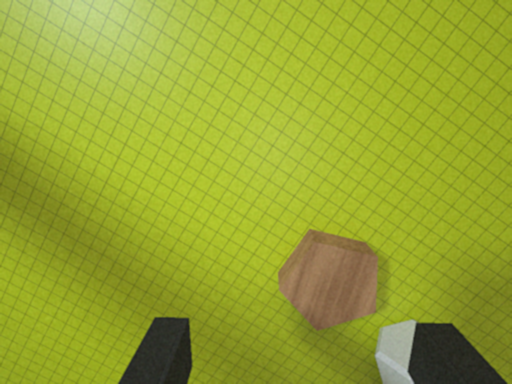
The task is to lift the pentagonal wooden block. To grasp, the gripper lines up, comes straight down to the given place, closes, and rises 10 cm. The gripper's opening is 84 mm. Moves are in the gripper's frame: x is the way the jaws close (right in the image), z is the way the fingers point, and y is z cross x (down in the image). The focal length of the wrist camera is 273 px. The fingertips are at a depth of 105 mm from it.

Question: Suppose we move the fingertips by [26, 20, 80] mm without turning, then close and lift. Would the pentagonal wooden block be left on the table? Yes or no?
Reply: No

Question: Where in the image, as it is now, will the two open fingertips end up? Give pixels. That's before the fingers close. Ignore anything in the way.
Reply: [260, 275] and [384, 277]

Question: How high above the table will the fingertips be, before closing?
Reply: 6 mm

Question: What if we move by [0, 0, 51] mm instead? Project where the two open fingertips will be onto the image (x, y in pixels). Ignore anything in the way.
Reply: [214, 271] and [363, 274]

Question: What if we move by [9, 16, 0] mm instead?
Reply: [215, 375] and [427, 381]

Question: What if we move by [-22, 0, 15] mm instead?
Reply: [151, 314] and [341, 318]

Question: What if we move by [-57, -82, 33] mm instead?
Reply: [69, 123] and [262, 123]

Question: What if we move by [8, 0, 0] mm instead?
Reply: [212, 342] and [433, 347]

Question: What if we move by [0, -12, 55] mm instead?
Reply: [215, 248] and [363, 250]

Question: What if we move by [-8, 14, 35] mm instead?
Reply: [195, 310] and [356, 314]
